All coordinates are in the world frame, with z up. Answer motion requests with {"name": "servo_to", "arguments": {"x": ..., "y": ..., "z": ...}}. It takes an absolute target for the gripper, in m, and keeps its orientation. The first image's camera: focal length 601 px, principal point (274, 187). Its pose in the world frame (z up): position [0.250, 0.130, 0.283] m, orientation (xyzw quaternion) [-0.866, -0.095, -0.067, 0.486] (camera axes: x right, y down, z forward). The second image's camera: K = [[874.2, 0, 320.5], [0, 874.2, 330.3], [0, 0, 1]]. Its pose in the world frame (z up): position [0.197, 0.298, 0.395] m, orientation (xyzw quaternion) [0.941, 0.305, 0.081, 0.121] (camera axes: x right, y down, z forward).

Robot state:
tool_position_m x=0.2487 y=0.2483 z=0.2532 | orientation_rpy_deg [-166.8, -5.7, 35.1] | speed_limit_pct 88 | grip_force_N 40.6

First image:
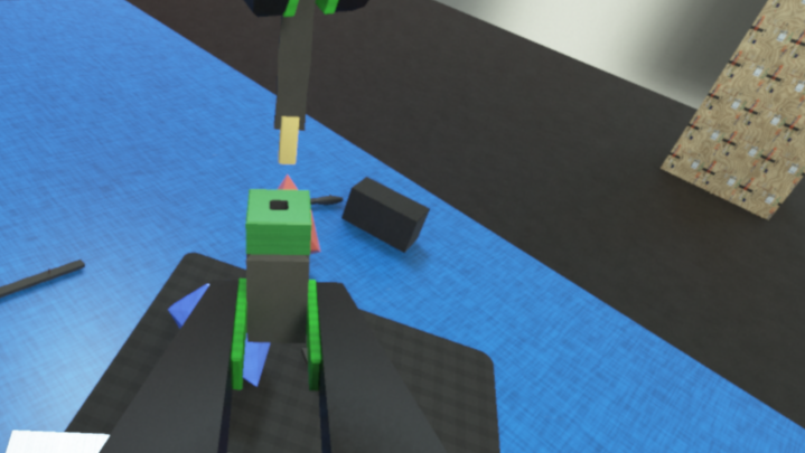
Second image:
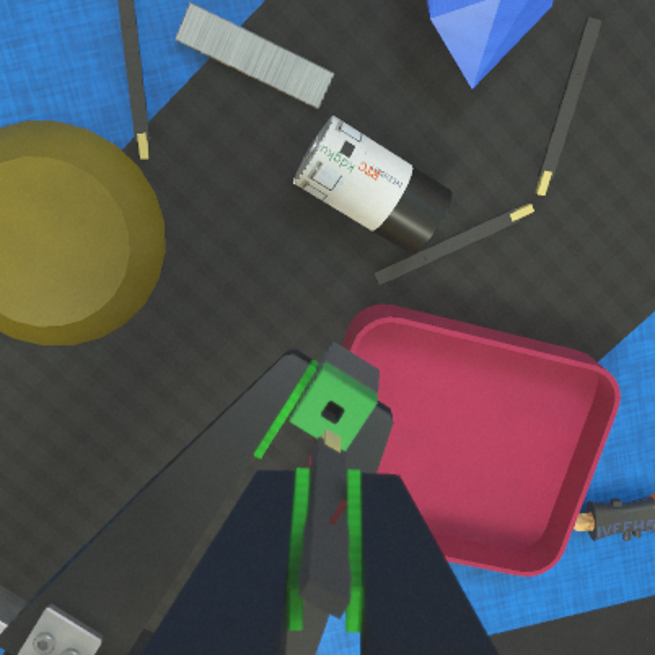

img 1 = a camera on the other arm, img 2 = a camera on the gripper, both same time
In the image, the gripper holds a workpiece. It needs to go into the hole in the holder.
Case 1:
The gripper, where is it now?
x=0.2487 y=0.2483 z=0.2532
